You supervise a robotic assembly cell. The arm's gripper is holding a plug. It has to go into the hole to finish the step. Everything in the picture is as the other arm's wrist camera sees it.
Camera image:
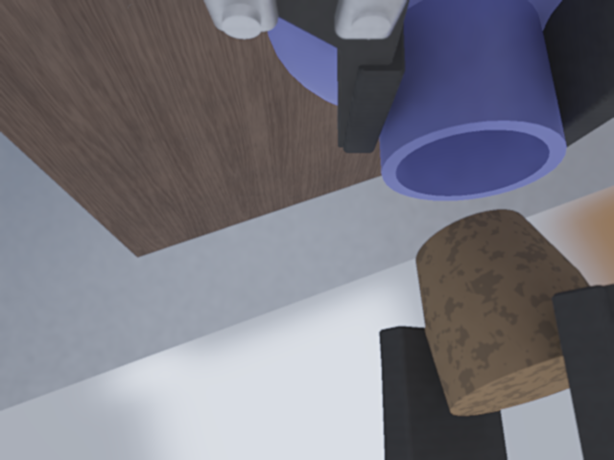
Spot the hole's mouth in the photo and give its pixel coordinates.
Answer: (469, 167)

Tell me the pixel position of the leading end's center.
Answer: (469, 244)

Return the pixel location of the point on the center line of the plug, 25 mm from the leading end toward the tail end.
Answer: (532, 369)

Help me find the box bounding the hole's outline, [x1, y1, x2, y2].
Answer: [395, 129, 549, 196]

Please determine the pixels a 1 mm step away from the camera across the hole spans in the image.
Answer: 2.1

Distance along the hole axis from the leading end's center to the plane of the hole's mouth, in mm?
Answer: 15.0 mm

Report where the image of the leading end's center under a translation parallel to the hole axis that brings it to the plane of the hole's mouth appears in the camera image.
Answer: (461, 174)

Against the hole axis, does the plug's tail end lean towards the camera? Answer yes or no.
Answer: yes

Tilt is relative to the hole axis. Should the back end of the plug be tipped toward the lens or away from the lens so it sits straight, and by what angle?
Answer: Away from the lens, 11°

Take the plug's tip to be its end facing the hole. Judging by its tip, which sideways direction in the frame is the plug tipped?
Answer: Left

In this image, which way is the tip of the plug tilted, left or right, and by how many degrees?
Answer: Left, 17 degrees

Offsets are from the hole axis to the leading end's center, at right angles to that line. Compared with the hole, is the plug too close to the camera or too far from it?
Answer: Too far

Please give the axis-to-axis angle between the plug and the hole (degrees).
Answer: 20 deg
